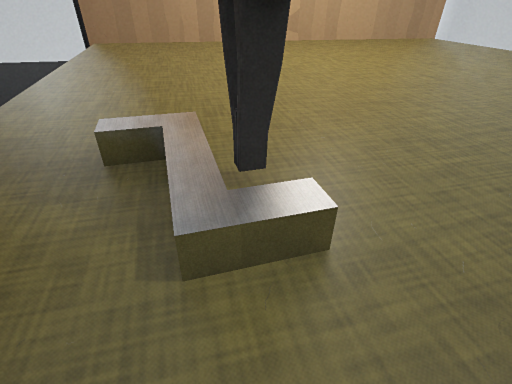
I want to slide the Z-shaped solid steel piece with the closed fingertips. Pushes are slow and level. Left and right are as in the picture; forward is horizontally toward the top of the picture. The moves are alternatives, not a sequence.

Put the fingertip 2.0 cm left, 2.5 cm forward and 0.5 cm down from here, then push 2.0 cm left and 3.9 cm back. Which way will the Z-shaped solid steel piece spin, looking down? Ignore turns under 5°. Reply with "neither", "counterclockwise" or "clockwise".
counterclockwise

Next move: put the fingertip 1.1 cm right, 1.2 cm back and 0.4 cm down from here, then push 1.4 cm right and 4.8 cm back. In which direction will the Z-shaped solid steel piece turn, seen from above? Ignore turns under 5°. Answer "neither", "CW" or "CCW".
CW

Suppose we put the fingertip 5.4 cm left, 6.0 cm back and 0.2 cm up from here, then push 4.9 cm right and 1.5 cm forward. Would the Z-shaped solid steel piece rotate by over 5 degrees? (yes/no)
yes

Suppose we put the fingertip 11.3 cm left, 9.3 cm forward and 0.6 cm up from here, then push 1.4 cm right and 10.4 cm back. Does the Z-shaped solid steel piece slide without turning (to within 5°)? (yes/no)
no

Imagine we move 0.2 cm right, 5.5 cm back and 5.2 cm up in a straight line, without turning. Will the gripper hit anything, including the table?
No.

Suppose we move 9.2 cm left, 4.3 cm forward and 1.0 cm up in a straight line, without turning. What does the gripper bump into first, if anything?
The Z-shaped solid steel piece

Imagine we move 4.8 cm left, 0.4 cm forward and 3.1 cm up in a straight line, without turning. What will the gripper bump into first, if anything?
The Z-shaped solid steel piece

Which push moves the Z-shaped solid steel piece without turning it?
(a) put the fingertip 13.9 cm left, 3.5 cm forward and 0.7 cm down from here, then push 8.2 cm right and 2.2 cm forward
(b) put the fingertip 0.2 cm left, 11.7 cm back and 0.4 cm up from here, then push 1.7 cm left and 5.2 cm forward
(b)
